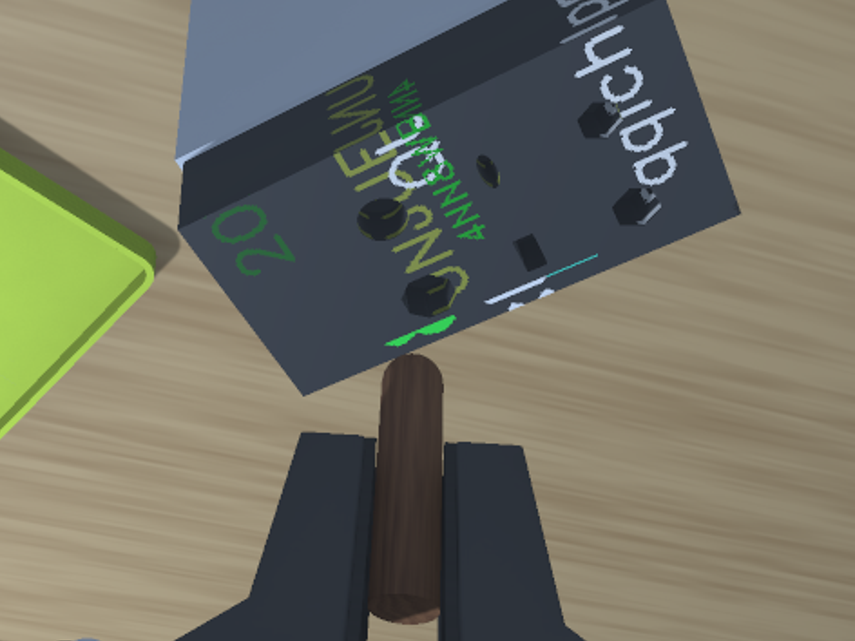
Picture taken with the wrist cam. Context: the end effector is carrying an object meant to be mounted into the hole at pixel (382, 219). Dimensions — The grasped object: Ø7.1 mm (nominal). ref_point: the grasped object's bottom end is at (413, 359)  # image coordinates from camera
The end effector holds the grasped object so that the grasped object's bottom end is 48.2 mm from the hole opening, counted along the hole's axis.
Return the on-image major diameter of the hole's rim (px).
52 px
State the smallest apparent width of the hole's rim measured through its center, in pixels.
42 px
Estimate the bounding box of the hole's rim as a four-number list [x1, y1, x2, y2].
[356, 198, 408, 240]
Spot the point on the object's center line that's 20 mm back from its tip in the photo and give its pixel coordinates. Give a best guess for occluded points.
(407, 515)
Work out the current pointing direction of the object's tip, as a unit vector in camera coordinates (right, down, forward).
[0.12, -0.73, 0.68]
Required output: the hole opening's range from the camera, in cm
17.0 cm
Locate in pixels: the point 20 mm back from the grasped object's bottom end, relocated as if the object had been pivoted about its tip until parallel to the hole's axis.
(439, 493)
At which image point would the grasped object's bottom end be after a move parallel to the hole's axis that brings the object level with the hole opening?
(371, 149)
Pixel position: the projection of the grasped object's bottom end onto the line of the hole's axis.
(425, 439)
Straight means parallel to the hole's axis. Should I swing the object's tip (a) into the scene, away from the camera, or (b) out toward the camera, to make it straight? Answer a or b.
a
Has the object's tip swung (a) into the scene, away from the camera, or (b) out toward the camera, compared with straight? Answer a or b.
b
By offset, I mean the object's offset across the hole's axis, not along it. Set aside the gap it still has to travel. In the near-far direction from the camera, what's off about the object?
It's too near the camera.
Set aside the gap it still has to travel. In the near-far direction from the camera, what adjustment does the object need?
Move it farther from the camera.
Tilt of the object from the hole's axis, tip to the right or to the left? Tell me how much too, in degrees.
Right, 11°
